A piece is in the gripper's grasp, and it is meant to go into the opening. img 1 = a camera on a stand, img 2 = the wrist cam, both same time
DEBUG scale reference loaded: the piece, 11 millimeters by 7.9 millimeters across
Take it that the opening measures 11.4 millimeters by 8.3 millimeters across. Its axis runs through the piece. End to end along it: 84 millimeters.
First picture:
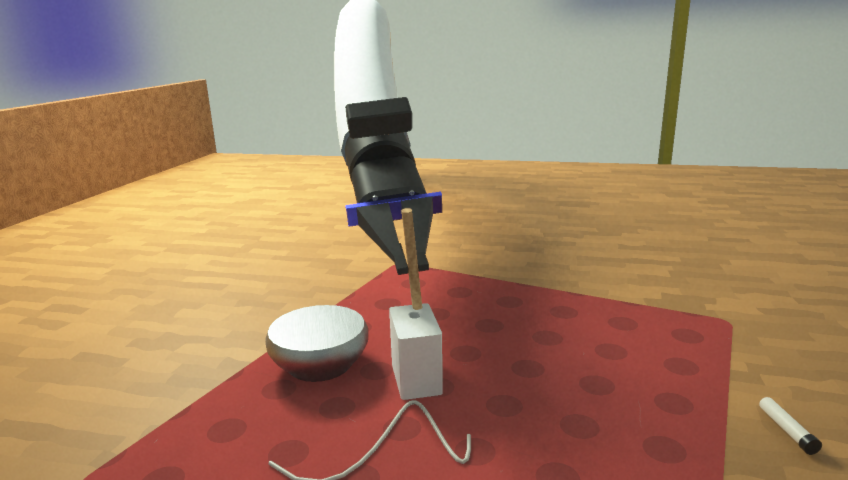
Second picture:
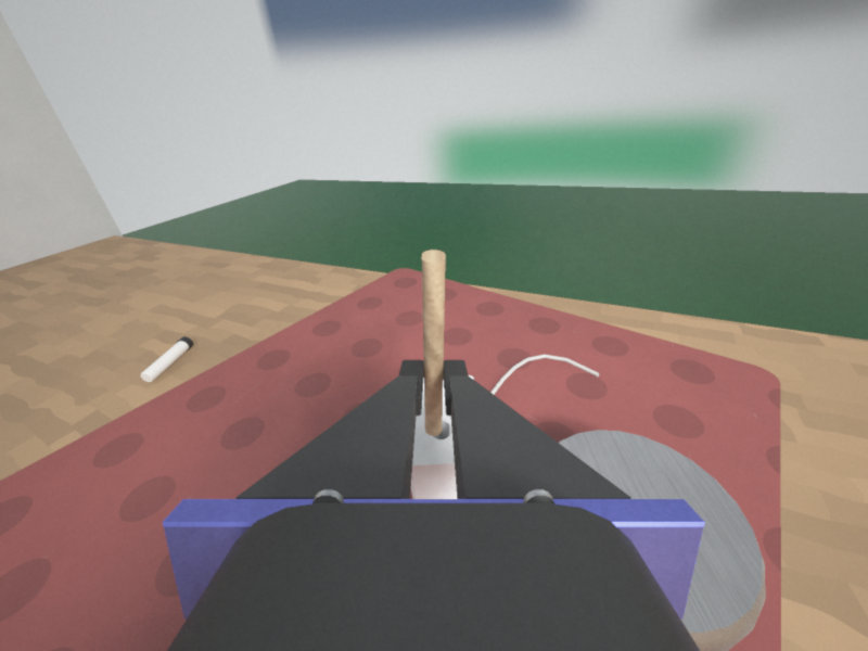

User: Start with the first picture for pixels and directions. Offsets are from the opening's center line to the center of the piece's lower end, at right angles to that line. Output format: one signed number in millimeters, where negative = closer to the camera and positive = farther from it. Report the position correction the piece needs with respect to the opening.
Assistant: -4

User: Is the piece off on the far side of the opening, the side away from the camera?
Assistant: Yes

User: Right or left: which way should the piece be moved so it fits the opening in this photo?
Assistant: left

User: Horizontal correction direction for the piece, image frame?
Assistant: left

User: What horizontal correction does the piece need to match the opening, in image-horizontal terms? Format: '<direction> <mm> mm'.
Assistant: left 3 mm

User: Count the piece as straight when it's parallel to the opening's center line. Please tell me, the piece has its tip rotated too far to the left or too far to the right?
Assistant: Too far to the right.
